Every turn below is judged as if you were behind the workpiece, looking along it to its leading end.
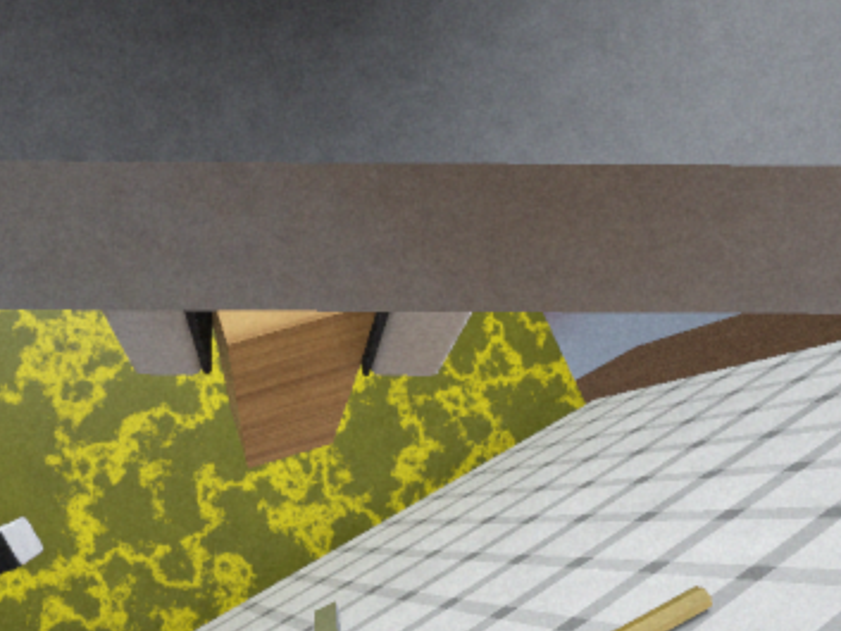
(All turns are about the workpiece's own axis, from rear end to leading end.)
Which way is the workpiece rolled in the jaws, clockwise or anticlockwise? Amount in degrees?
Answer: 17 degrees anticlockwise
